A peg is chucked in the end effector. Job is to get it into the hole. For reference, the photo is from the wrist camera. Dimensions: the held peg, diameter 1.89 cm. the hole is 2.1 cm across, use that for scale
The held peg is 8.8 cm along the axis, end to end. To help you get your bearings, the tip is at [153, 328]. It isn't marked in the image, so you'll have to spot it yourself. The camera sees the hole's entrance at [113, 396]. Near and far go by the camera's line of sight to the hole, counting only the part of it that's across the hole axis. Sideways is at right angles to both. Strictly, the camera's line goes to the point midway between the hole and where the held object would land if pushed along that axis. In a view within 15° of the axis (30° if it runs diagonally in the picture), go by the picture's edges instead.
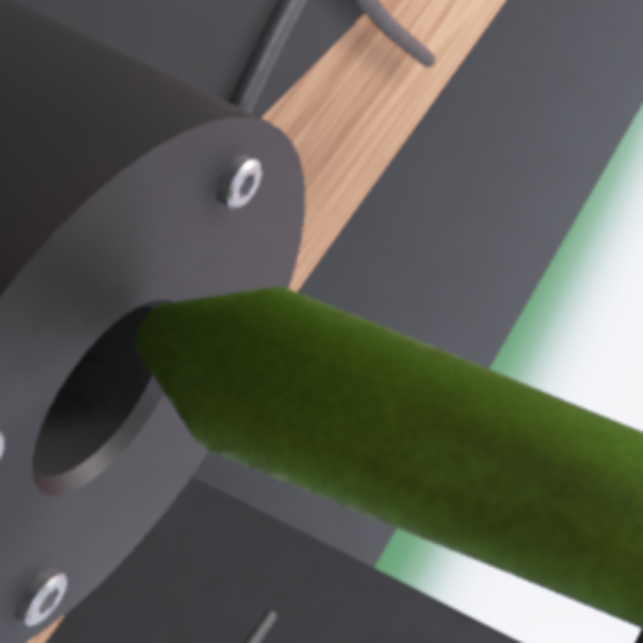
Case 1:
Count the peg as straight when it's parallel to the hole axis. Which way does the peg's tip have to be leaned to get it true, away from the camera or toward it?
Toward

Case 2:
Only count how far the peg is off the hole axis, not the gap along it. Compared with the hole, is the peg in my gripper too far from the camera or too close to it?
It's too close to the camera.

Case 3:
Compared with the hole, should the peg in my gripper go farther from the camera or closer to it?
It should go farther from the camera.

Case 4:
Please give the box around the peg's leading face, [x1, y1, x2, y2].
[135, 303, 170, 354]

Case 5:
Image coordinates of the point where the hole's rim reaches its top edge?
[166, 314]

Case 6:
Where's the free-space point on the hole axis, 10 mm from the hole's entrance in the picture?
[191, 434]

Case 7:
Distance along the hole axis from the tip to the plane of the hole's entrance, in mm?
2.4 mm

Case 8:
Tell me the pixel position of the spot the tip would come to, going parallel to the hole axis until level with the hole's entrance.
[134, 319]
